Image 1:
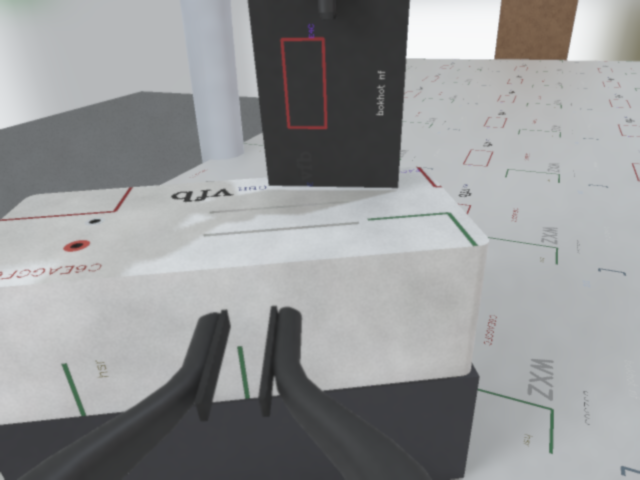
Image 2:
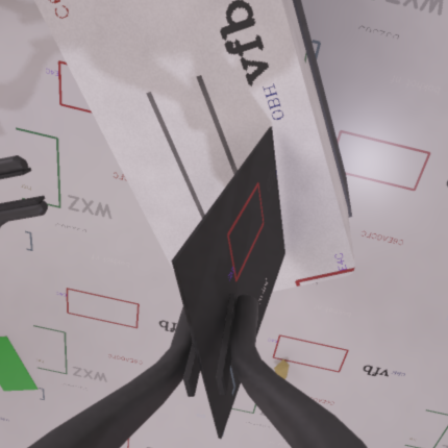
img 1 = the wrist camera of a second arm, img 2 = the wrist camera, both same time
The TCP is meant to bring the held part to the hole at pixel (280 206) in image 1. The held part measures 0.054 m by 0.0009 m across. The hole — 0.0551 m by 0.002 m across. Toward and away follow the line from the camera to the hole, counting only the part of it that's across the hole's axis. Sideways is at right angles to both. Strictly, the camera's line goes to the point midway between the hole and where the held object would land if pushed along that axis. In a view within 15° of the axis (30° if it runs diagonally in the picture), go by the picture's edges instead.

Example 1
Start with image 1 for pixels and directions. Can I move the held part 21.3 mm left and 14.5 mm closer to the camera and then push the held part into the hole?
No. Swing the held part's back end 7° farther from the camera, pivoting on its tip. Turn it 12° counterclockwise, as seen from its back end. Then make that move, and slide it straight in.
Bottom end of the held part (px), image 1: (332, 186)
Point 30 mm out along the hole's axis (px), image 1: (274, 130)
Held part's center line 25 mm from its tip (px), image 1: (331, 129)
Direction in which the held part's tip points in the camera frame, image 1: [0.04, 0.82, 0.57]
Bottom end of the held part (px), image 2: (278, 194)
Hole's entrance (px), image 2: (227, 149)
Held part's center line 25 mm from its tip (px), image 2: (263, 226)
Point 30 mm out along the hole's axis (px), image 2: (209, 180)
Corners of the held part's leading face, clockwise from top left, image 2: (270, 130), (272, 129), (285, 250), (283, 250)
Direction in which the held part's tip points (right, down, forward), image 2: [0.19, -0.51, 0.84]
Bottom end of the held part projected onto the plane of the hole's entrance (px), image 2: (278, 193)
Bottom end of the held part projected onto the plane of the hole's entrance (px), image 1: (332, 190)
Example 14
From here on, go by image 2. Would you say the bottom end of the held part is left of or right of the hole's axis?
Right
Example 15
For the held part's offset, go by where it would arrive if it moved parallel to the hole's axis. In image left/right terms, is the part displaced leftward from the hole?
No
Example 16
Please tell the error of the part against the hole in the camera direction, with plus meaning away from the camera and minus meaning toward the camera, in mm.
+9.4 mm
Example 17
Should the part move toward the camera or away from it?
toward
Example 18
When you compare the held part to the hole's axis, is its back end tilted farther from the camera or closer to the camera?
Farther
